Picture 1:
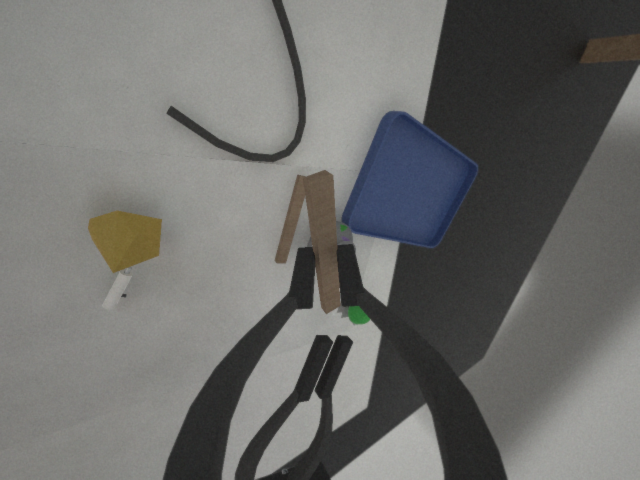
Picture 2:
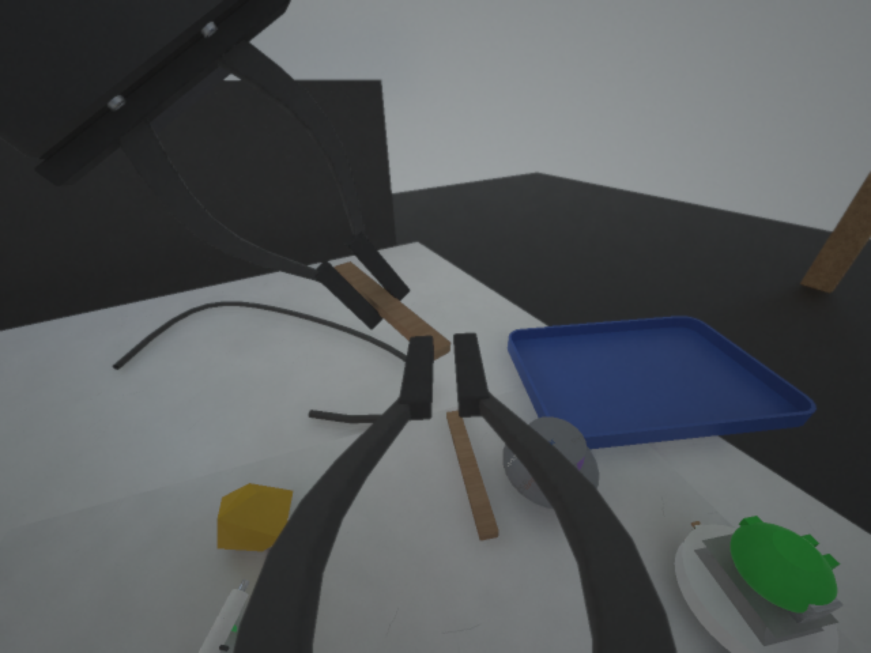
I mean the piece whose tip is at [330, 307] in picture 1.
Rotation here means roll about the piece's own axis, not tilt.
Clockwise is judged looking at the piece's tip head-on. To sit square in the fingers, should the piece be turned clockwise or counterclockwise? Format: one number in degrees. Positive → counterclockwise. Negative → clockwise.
+31
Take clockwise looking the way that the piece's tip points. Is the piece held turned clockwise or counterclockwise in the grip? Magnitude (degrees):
Counterclockwise, 31°
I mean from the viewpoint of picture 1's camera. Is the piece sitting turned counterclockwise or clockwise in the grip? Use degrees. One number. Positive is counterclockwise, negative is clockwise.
+31
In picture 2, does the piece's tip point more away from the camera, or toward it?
Toward
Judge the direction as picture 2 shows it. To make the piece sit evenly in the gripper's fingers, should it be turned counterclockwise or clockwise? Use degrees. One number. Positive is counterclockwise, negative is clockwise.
+31
